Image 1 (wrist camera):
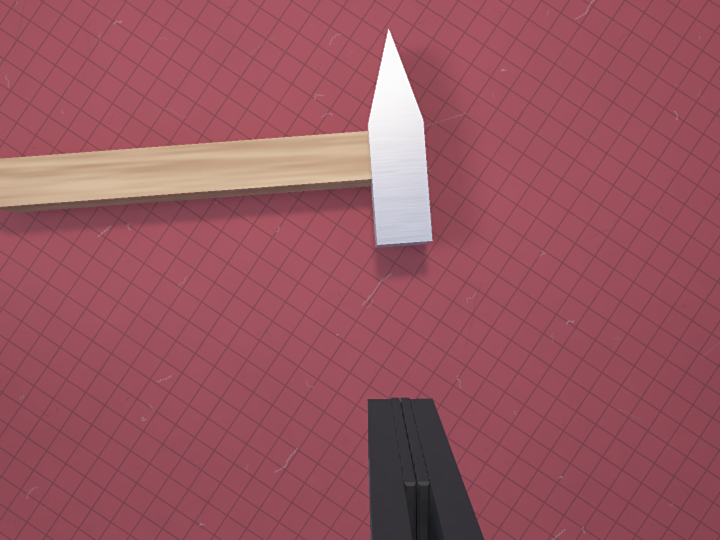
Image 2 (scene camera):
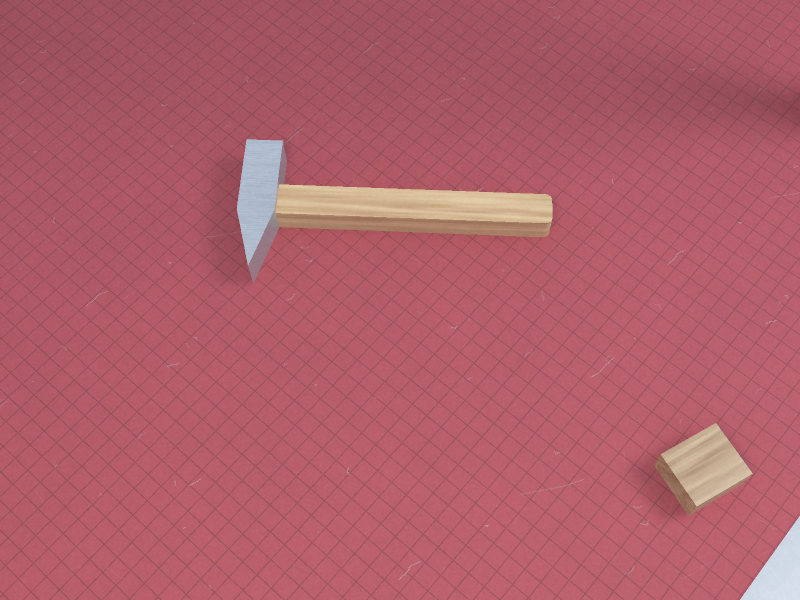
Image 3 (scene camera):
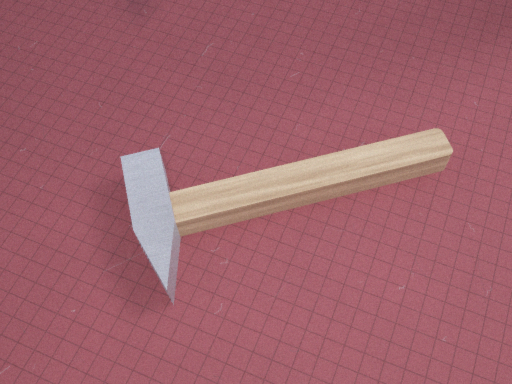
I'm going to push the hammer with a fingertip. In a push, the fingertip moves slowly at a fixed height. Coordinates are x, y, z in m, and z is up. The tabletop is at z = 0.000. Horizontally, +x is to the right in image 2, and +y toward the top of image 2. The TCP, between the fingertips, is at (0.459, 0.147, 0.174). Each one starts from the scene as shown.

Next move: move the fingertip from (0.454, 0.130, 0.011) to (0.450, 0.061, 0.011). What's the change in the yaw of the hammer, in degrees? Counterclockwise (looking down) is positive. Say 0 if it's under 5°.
0

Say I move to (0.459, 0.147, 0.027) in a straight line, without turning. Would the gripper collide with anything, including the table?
No

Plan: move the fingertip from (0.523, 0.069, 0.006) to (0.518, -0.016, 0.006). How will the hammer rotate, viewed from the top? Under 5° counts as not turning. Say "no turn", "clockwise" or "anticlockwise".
clockwise

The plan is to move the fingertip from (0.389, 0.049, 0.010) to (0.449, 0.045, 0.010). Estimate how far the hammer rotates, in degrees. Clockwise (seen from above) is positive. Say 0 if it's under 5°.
0

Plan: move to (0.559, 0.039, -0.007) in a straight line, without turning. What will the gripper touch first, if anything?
The hammer

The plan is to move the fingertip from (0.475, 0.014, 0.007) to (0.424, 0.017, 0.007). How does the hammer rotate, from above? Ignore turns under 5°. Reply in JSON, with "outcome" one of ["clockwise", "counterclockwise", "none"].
{"outcome": "clockwise"}

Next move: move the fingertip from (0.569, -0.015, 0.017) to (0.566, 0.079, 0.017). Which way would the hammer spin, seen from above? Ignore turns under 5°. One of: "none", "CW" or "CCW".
CCW

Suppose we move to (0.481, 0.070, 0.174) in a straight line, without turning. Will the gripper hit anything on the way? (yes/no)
no
